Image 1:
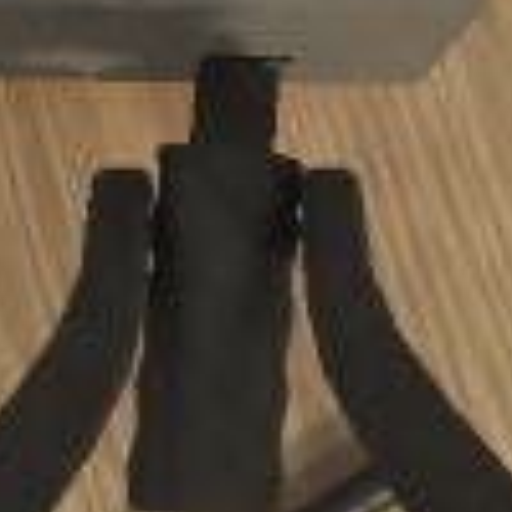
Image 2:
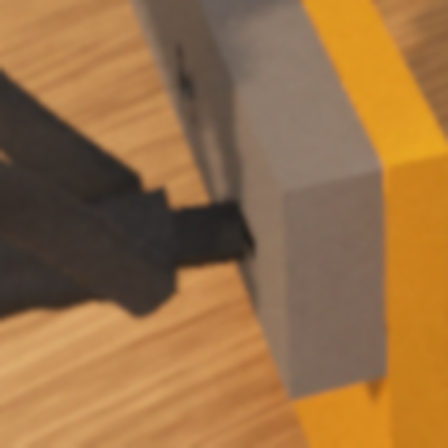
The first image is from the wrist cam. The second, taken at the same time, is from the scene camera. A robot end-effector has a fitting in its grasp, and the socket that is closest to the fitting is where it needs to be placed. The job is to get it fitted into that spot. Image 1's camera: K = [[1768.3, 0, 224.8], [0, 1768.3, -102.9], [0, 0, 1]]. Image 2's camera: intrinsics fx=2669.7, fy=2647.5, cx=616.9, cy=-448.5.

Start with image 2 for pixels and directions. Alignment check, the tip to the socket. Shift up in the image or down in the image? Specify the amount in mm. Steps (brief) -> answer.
Tip at [241, 230], socket at [247, 232]
Gap along the axis ≈ 0.6 mm
Pushed straight in, it lands at [245, 229]
Its miss has a component of 4.1 px up in the image
Scale that way ≈ 7.13 px/mm
Offset = 4.1 / 7.13 = 0.6 mm
Answer: 0.6 mm down
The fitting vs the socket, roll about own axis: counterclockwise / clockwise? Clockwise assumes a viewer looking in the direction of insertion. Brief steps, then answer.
Across its tip, its midline runs from [237, 206] to [246, 254]
Matched to the socket, that would run from [236, 212] to [246, 248]
So it's rolled about 19° clockwise
Answer: clockwise
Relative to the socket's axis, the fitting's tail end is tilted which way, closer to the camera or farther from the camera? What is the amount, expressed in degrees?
1° farther
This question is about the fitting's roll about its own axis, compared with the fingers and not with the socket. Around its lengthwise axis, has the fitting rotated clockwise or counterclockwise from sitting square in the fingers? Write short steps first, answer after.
Across its tip, its midline runs from [237, 206] to [246, 254]
Square in the fingers, that would run from [236, 213] to [246, 247]
So it's rolled about 22° clockwise
Answer: clockwise
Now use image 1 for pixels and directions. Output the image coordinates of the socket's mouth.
[248, 59]
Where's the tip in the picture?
[238, 64]
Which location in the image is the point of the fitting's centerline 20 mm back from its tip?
[223, 250]
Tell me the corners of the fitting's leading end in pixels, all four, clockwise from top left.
[198, 61], [210, 55], [278, 68], [266, 74]
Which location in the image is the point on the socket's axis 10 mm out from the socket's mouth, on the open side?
[248, 151]
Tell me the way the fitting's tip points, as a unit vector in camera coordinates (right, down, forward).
[0.08, -0.93, 0.35]
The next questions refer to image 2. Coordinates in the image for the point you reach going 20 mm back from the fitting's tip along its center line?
[100, 249]
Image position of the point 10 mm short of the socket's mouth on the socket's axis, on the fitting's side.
[178, 249]
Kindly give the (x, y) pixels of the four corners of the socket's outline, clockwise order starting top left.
[238, 199], [255, 241], [257, 266], [239, 224]
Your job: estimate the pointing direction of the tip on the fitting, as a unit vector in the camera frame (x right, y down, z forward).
[0.95, -0.06, 0.30]
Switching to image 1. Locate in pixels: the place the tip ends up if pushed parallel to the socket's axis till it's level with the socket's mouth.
[238, 59]
